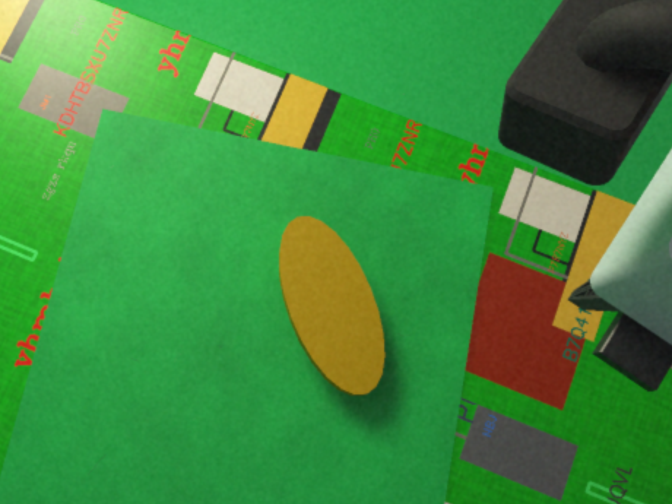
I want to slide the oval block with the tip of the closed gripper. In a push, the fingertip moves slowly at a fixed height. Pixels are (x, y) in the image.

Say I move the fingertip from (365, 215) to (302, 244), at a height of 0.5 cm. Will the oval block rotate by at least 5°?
Yes.
